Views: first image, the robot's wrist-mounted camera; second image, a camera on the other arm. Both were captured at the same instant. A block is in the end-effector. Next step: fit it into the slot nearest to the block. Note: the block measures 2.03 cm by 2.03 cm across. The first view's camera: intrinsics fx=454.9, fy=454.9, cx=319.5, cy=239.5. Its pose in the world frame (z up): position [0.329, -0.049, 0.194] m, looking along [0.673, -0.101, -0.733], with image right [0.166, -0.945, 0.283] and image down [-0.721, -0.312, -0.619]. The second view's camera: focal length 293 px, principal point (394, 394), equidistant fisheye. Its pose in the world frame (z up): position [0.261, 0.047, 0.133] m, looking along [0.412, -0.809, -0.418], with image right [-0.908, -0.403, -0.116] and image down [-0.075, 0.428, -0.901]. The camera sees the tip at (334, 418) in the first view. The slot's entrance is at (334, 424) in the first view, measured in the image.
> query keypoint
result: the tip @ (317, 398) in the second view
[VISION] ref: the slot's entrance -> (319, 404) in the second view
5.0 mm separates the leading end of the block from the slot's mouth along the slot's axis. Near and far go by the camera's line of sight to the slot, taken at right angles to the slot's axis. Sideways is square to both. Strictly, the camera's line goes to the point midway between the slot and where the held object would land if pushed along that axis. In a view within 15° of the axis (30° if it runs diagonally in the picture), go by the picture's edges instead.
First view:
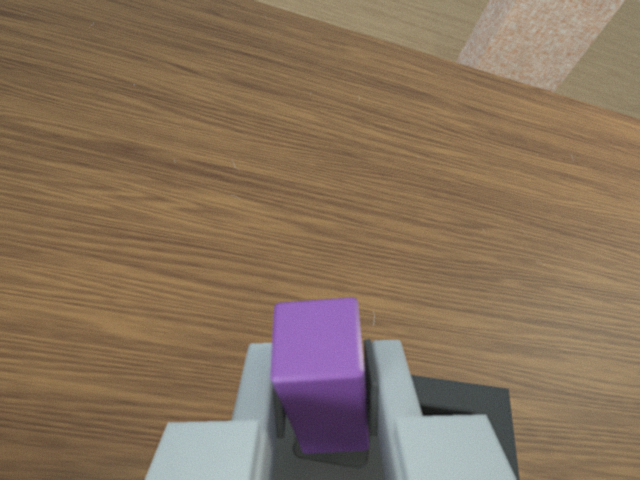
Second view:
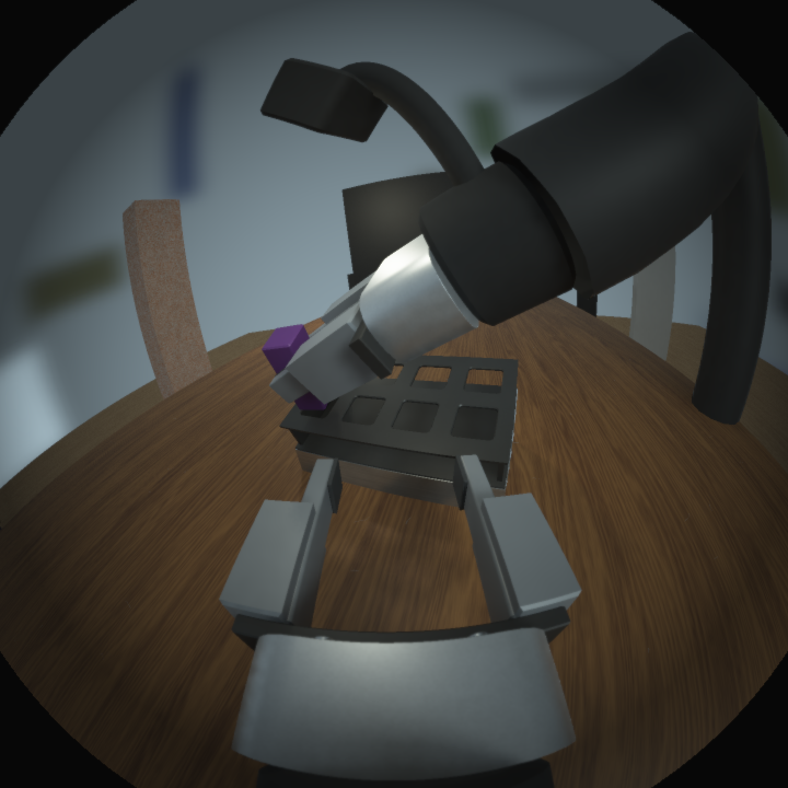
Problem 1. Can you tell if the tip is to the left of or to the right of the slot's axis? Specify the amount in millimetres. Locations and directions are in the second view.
0.1 mm right
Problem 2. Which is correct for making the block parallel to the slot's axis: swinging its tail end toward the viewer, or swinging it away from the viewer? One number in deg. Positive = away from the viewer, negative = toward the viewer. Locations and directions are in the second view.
5.1
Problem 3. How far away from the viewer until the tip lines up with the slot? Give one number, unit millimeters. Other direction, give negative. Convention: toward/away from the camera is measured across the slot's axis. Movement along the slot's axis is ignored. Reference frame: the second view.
0.0
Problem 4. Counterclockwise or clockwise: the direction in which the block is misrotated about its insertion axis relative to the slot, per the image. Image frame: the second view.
counterclockwise
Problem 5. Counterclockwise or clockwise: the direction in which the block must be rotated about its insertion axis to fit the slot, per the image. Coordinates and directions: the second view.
clockwise
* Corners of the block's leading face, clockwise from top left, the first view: (305, 391), (361, 388), (366, 448), (304, 451)
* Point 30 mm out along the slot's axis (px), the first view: (334, 382)
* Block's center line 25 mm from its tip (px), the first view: (327, 386)
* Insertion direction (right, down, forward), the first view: [0.02, 0.69, 0.73]
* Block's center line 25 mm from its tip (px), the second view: (301, 371)
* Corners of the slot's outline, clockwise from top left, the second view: (315, 391), (340, 394), (324, 418), (299, 414)
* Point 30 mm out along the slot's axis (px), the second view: (301, 369)
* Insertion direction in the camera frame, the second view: [0.23, 0.73, 0.65]
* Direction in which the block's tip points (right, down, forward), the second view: [0.21, 0.67, 0.71]
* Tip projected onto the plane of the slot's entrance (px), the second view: (319, 404)
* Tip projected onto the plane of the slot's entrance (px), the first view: (334, 424)
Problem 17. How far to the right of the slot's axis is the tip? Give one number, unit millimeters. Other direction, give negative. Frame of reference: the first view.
0.1
